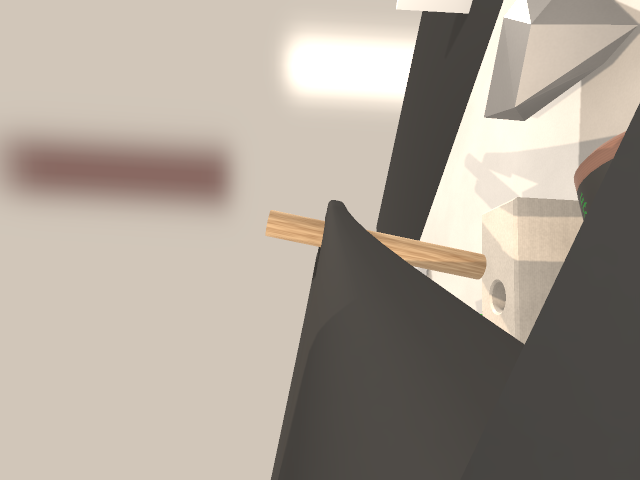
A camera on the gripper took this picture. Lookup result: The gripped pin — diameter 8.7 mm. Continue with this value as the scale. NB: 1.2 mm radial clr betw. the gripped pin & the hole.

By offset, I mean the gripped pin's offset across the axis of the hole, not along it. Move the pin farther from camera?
Yes
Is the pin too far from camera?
No
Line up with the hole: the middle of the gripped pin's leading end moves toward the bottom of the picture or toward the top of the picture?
down
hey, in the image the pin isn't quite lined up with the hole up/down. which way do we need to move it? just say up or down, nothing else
down
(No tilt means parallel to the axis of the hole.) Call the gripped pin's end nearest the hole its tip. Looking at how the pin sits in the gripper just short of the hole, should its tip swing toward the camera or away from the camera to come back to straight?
Its tip should swing 4° toward the camera.
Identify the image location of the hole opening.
[497, 297]
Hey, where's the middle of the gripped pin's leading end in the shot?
[479, 266]
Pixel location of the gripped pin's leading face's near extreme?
[486, 266]
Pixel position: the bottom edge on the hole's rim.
[496, 312]
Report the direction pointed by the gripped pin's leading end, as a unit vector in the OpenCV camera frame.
[0.98, 0.20, 0.05]
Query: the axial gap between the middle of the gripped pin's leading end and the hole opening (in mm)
11
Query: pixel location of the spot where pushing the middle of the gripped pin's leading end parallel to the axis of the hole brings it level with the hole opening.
[511, 268]
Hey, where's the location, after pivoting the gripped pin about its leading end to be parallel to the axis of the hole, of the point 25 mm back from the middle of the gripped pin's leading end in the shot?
[405, 262]
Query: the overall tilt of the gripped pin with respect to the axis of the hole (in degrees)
9
